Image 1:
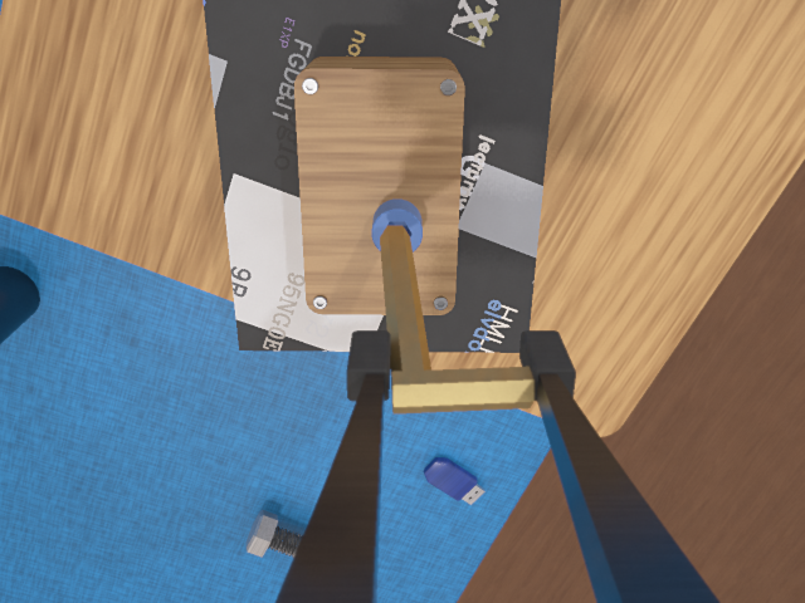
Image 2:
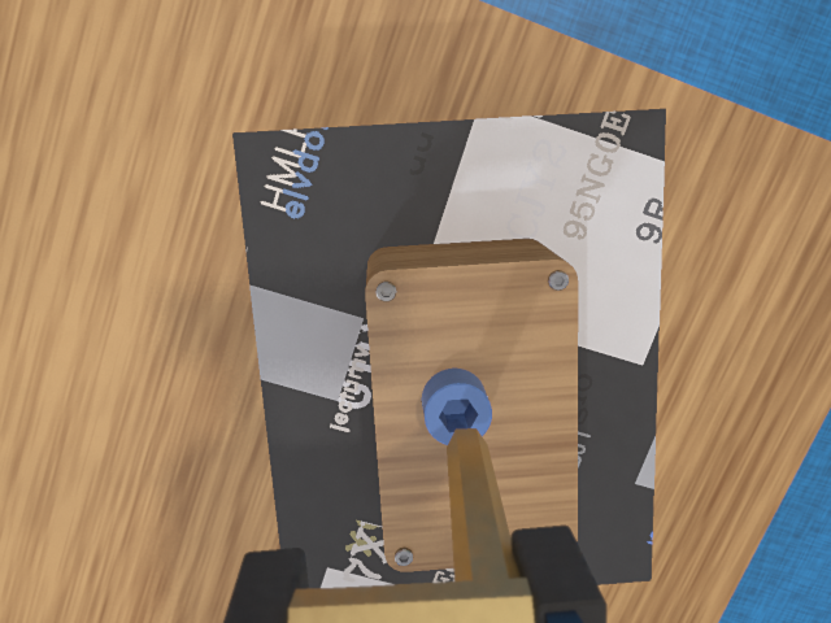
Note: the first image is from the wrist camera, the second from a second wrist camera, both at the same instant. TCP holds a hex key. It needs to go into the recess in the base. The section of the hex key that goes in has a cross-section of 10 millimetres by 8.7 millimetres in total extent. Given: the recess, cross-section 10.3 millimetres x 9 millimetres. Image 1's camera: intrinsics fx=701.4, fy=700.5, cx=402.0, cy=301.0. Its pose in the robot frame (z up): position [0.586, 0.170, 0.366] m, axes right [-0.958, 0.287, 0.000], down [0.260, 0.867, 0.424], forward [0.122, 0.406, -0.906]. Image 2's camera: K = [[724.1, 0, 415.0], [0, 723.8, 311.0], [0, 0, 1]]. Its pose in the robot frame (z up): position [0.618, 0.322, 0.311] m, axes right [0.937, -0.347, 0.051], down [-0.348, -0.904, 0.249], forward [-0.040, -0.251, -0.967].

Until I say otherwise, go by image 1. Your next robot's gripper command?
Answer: Swing the hex key's back end 4° left and 8° closer to the camera, pivoting on its tip. Move the hex key 0.8 mm right and 3.1 mm farther from the camera. Then push it straight in.
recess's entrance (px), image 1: (397, 234)
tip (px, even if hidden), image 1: (394, 236)
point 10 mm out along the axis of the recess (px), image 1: (396, 244)
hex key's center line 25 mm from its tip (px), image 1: (399, 275)
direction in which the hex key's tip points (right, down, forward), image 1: [-0.07, -0.54, 0.84]
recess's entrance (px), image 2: (458, 415)
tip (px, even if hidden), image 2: (466, 445)
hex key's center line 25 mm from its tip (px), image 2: (472, 481)
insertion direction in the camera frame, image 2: [-0.05, -0.25, 0.97]
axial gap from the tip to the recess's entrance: 11.1 mm
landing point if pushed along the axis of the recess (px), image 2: (461, 426)
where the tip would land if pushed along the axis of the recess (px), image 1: (395, 225)
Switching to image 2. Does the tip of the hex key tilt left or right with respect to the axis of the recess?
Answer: right
